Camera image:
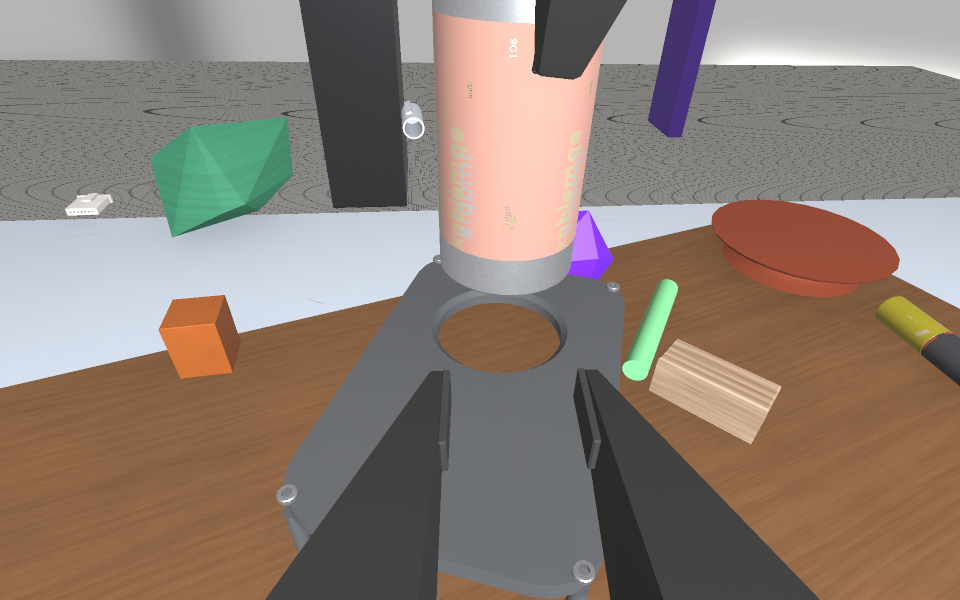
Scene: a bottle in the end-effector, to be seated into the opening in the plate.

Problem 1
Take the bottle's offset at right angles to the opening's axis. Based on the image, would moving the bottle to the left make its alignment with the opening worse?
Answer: No
